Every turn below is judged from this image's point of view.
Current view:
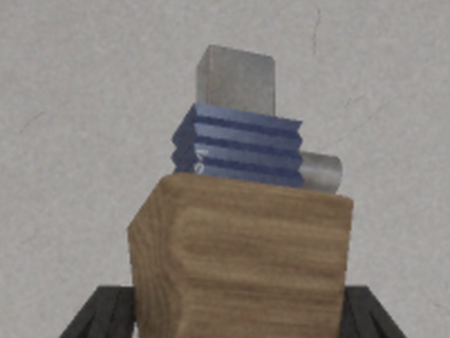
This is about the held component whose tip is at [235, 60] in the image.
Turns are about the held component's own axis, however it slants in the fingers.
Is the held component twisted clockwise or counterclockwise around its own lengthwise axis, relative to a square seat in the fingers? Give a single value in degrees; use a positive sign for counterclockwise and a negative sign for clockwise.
-19.8

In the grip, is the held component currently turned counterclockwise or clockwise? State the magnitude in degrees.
clockwise, 19.8°
